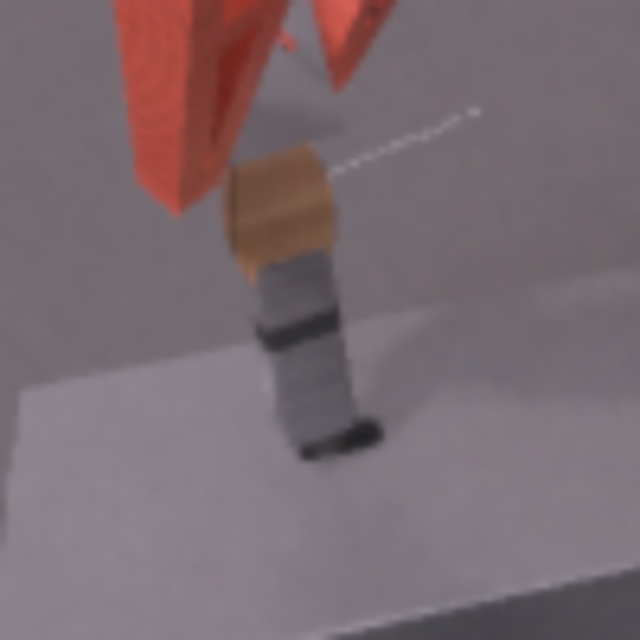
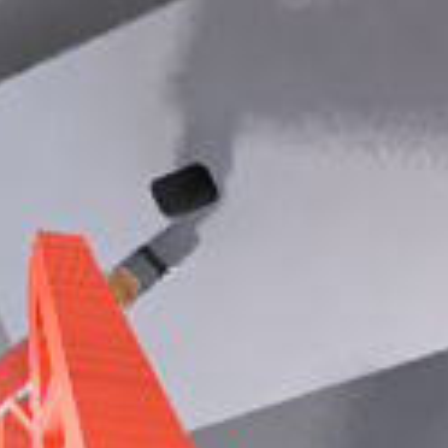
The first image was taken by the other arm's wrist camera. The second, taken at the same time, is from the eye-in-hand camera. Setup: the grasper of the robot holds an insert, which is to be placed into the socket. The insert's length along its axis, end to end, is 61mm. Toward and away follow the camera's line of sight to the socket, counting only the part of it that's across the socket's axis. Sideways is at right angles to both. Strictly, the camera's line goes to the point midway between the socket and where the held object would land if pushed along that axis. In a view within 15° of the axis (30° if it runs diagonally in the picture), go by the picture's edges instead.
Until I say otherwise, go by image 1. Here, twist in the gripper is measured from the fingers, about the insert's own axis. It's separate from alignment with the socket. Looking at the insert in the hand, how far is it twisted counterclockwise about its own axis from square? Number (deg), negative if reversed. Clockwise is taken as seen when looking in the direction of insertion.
-26

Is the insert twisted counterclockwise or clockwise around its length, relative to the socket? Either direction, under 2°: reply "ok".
counterclockwise

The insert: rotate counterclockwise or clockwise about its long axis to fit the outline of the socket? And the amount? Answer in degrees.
clockwise, 19°
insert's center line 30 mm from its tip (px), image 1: (264, 130)

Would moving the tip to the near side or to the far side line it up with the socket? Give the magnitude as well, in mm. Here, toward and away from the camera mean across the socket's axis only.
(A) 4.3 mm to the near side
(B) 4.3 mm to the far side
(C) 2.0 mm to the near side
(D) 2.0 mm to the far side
B
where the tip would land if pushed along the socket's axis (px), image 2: (191, 231)
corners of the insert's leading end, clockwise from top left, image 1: (272, 430), (344, 403), (360, 424), (287, 452)
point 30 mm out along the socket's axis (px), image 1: (275, 157)

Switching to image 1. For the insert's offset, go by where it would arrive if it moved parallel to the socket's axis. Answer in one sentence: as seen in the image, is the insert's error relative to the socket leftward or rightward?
Its error is leftward.

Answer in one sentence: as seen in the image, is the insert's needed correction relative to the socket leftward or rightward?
Its needed correction is rightward.
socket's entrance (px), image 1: (339, 439)
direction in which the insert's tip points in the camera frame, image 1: [0.05, 0.89, 0.45]
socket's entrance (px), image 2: (184, 191)

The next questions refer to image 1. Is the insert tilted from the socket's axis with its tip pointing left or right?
left

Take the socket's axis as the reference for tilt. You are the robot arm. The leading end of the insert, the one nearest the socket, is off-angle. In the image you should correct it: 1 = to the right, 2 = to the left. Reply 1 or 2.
1
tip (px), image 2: (173, 246)
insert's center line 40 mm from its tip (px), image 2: (8, 378)
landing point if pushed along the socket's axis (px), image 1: (326, 471)
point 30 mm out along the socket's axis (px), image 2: (60, 284)
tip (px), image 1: (316, 427)

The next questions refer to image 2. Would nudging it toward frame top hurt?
No

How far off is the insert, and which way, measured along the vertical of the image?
4.0 mm toward the bottom
